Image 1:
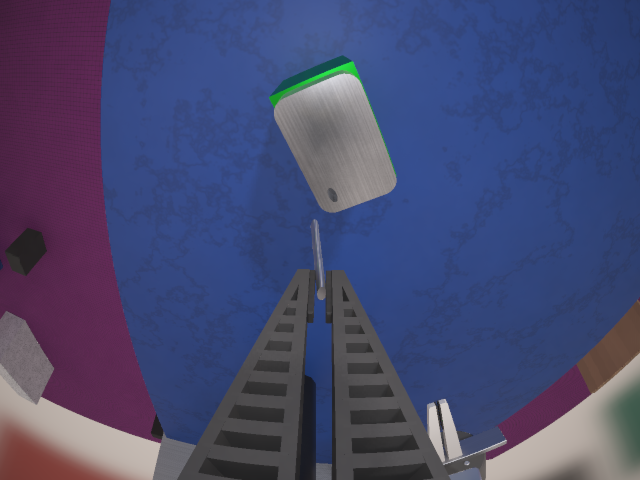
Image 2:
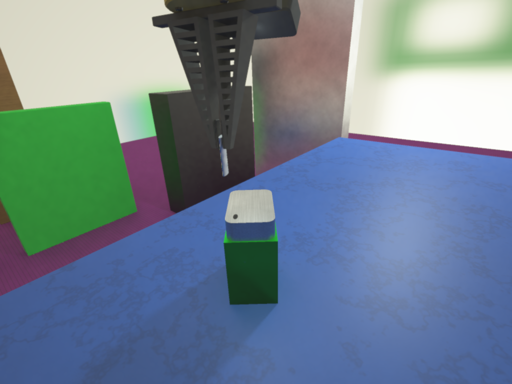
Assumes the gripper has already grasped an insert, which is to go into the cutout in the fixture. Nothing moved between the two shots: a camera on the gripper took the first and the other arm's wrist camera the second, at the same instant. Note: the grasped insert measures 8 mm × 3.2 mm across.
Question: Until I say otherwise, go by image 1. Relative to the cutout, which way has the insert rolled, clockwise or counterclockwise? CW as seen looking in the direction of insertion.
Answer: clockwise
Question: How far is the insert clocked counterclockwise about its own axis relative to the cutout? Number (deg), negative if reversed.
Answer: -25
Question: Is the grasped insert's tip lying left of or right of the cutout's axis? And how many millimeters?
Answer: left, 8.9 mm
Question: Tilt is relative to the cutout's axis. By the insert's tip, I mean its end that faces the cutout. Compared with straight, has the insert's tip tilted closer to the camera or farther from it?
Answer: Closer to the camera.
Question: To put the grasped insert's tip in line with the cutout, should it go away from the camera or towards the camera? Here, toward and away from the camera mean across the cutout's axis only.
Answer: away
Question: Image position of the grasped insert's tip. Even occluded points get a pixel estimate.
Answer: (314, 226)
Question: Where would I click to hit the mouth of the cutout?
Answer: (332, 195)
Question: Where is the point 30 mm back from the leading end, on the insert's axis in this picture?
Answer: (320, 283)
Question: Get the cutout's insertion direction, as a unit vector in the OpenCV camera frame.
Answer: [0.00, -0.58, 0.81]
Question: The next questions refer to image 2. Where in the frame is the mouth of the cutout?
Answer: (235, 216)
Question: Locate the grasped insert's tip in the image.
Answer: (225, 174)
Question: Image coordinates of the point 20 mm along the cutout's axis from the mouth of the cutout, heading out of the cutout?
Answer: (233, 196)
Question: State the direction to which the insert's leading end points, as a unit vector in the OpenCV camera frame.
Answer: [0.02, 0.82, 0.58]
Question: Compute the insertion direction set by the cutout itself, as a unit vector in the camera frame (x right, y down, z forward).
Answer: [0.03, 0.91, 0.41]
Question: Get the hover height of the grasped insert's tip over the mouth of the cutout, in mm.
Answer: 37.2 mm
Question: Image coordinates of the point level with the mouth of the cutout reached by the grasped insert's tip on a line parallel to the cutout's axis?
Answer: (228, 212)
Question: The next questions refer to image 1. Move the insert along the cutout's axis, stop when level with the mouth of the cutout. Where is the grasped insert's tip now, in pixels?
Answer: (315, 187)
